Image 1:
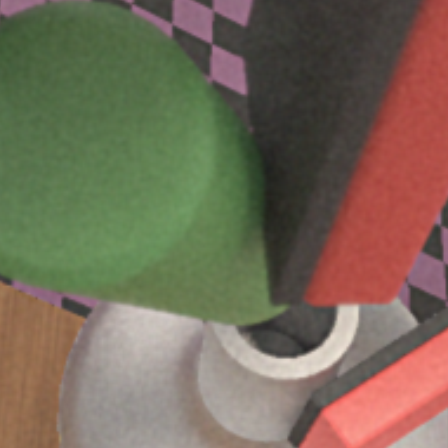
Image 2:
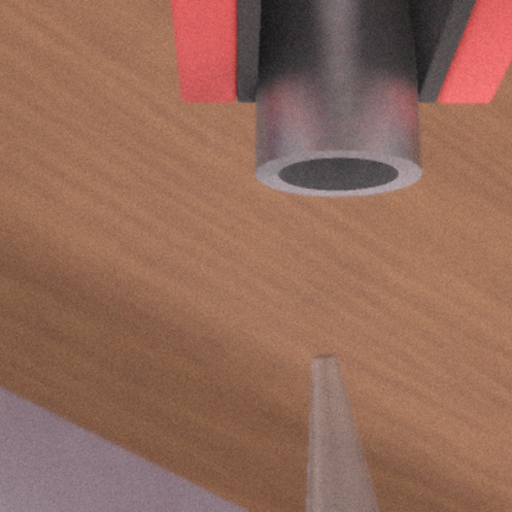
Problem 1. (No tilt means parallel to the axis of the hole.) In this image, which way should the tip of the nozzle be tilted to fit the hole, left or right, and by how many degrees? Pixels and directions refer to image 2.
Right, 6 degrees
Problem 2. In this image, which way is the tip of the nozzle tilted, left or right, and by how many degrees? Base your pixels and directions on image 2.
Left, 6 degrees
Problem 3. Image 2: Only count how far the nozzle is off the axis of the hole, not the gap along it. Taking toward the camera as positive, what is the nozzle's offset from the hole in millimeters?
-2.7 mm
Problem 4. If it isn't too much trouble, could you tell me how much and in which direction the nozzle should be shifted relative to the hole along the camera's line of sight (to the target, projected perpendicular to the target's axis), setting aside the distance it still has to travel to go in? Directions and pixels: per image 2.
2.7 mm toward the camera
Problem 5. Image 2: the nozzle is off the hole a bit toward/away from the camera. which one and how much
away, 2.7 mm
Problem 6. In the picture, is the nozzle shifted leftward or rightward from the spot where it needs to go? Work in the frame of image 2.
It's shifted leftward.
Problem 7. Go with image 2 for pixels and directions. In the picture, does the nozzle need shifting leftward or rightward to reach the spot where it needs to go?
It needs shifting rightward.
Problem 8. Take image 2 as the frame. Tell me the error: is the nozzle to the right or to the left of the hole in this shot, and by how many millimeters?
To the left, 1.7 millimeters
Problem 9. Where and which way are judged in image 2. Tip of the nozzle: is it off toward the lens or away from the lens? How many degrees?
Toward the lens, 18°
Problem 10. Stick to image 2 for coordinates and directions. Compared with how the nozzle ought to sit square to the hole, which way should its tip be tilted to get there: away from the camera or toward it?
Away from the camera
